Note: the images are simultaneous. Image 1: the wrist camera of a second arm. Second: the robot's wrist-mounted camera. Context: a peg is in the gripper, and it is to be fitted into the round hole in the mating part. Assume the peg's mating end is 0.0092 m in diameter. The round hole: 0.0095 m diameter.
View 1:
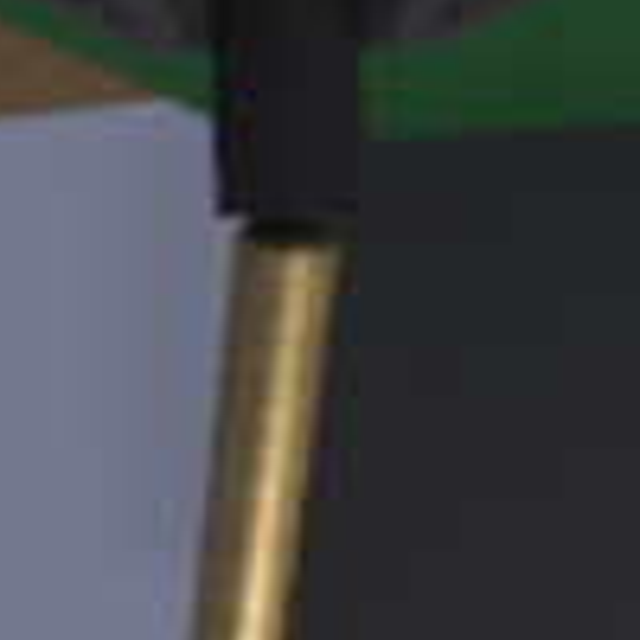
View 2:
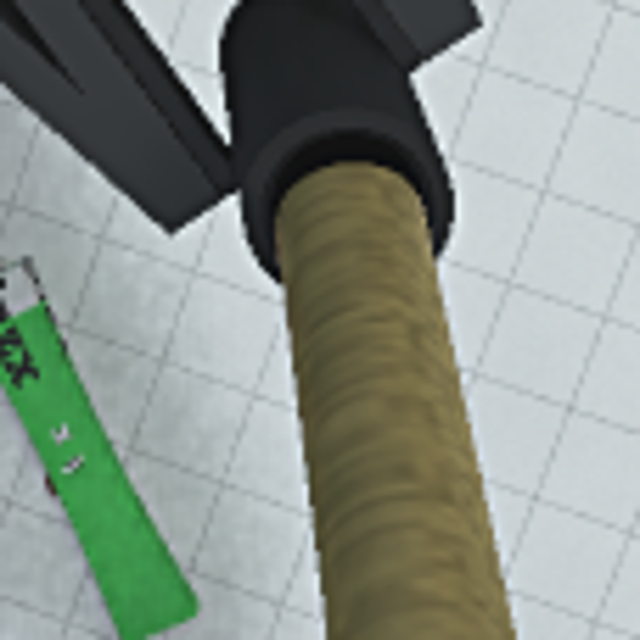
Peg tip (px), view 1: (288, 227)
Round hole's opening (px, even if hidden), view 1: (289, 214)
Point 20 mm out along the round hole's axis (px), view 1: (293, 438)
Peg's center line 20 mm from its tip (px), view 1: (261, 433)
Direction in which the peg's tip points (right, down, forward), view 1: [0.12, -0.90, -0.42]
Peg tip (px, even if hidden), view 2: (348, 216)
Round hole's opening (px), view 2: (347, 209)
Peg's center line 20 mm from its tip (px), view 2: (384, 424)
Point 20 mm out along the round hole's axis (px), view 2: (380, 332)
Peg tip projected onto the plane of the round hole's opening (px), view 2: (346, 210)
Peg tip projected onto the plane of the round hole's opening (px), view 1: (288, 214)

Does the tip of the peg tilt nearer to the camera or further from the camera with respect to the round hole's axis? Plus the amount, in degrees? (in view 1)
Nearer, 13 degrees

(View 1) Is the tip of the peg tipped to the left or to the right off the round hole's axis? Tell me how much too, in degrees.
Right, 8 degrees

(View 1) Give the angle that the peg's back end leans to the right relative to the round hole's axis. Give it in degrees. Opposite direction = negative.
-8
